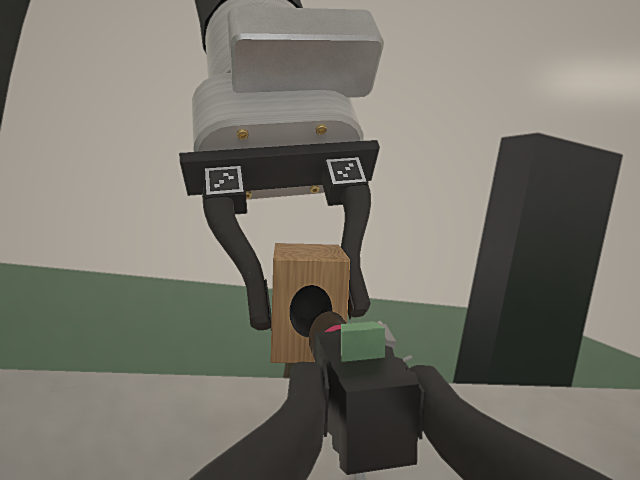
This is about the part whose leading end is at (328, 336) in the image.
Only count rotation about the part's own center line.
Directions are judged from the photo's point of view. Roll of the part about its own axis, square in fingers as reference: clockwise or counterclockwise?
Counterclockwise
